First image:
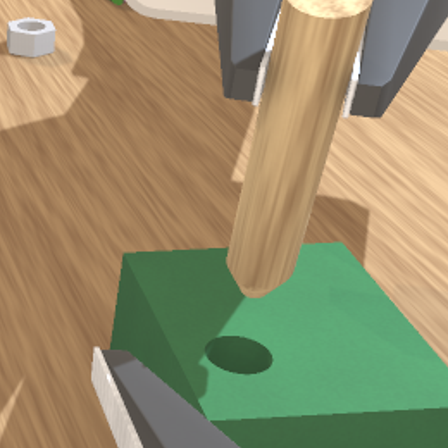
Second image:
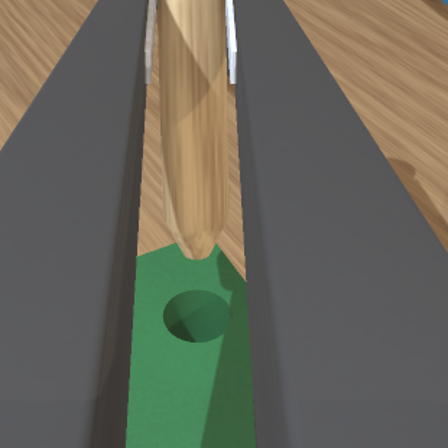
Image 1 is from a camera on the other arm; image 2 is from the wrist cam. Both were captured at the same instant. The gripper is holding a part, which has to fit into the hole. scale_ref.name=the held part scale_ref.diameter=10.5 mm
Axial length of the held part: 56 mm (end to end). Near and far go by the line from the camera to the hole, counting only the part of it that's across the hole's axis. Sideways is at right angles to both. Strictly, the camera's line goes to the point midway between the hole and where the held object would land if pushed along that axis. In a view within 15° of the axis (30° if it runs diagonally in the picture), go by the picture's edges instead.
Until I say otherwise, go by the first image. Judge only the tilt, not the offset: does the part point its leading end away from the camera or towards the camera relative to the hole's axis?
away

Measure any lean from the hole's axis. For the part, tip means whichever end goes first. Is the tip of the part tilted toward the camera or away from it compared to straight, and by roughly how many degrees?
Away from the camera, 17°

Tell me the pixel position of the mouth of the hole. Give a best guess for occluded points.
[238, 354]

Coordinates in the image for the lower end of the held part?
[253, 288]

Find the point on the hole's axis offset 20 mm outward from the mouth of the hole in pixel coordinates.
[261, 255]

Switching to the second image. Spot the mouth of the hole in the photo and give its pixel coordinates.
[197, 315]

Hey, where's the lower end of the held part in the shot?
[196, 253]

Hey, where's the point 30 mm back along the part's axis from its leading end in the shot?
[192, 71]

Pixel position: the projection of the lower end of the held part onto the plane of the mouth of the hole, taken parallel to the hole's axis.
[197, 316]

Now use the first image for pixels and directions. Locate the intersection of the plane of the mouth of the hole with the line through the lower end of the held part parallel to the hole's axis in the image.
[238, 354]
